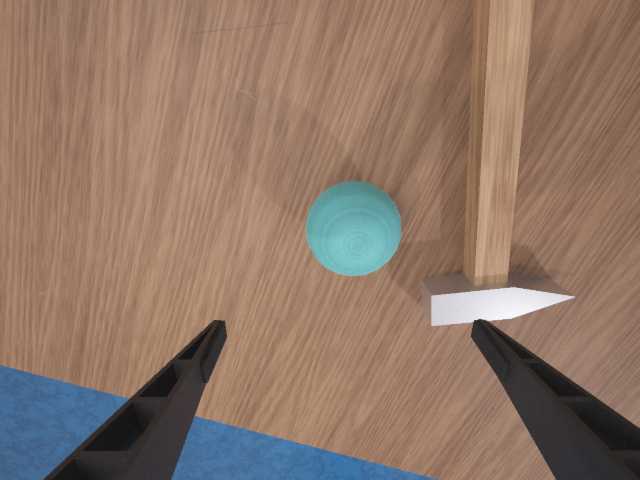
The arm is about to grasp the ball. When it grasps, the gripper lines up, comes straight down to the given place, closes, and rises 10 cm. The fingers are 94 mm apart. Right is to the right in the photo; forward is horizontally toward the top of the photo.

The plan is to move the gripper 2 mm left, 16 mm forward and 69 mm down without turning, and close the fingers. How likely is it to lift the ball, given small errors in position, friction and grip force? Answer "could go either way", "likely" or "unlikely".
likely

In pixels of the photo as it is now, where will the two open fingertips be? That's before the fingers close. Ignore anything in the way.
(252, 229) and (419, 228)

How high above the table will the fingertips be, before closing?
34 mm

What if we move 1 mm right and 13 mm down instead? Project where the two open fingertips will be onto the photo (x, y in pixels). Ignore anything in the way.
(237, 309) and (461, 308)

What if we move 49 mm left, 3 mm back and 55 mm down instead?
(164, 271) and (336, 270)

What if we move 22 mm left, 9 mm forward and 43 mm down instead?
(205, 259) and (393, 258)

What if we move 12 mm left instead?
(195, 328) and (440, 327)

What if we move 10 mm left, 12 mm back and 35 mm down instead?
(229, 304) and (417, 304)

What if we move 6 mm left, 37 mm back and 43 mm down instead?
(243, 336) and (414, 336)

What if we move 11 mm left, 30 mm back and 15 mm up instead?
(193, 419) and (444, 418)

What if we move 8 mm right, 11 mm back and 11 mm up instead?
(242, 373) and (501, 372)
